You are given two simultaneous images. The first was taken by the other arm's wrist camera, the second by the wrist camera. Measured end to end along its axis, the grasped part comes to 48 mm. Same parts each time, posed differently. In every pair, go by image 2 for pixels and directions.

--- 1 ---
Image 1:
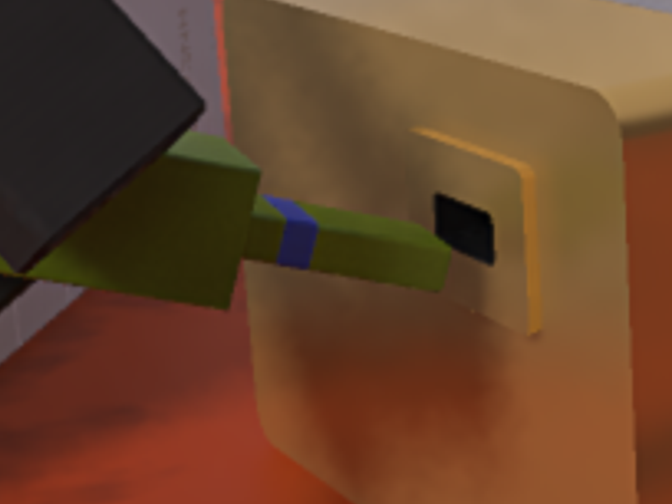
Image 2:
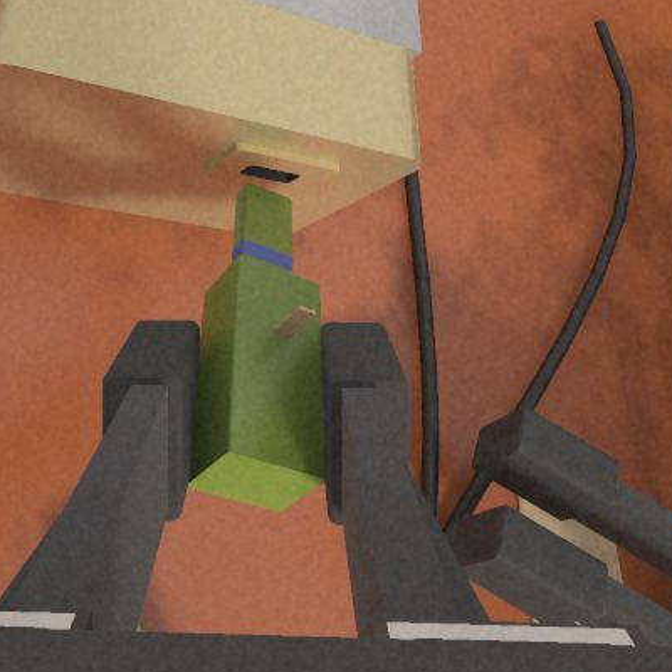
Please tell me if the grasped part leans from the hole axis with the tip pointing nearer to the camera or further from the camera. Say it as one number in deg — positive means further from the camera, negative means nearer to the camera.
21.9
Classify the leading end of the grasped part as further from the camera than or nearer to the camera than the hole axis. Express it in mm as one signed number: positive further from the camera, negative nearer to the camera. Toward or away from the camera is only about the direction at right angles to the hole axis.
1.7
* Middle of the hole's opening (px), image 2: (269, 174)
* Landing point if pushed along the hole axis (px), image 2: (264, 178)

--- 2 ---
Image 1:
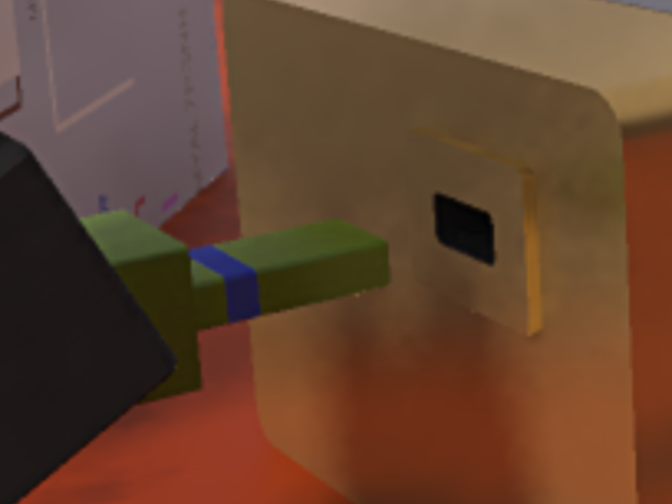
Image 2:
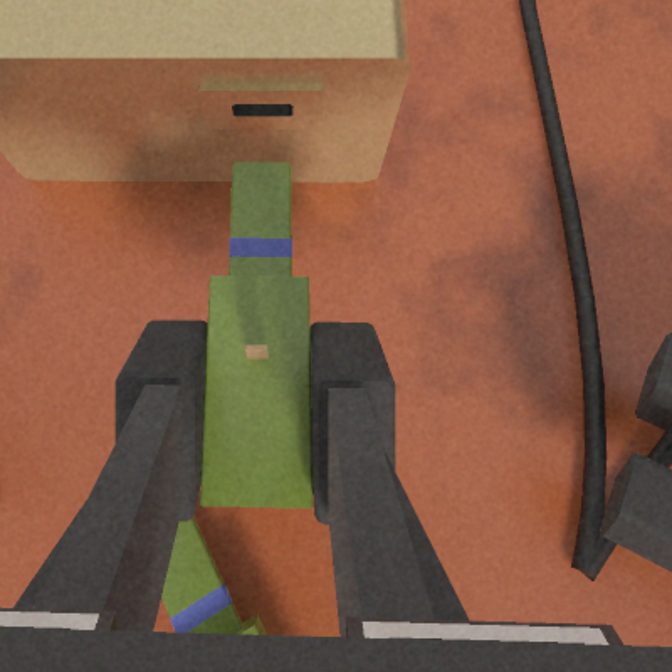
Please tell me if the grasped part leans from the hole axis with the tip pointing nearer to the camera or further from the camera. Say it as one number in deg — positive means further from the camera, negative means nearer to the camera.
0.0
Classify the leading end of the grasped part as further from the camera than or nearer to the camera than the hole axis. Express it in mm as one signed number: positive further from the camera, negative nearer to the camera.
0.0
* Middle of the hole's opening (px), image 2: (262, 110)
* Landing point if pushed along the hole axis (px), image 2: (262, 110)

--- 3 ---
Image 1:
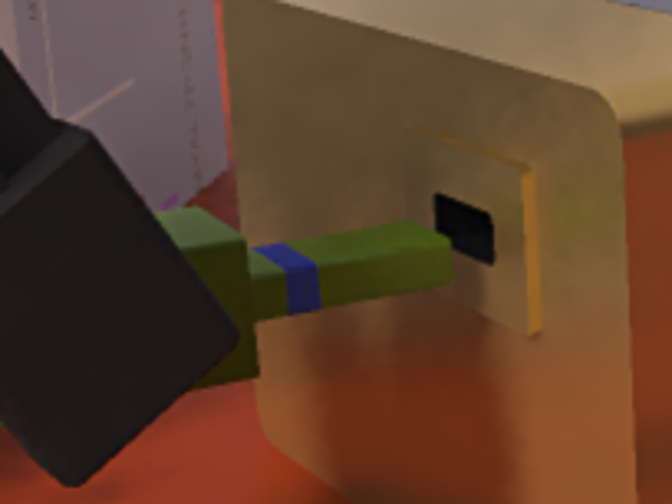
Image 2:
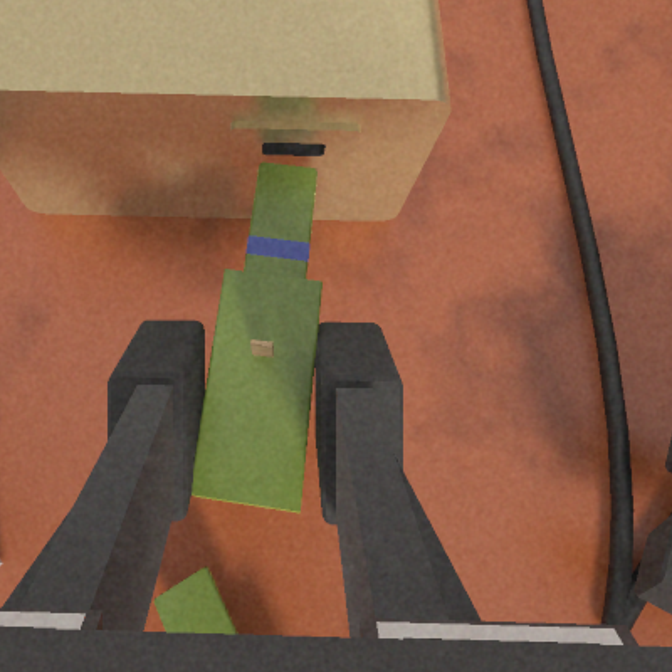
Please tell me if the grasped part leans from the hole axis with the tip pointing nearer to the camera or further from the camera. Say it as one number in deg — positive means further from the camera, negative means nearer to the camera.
0.4
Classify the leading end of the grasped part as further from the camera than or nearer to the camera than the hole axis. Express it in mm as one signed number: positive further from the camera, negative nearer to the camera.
1.6
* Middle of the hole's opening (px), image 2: (293, 149)
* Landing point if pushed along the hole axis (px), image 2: (288, 153)
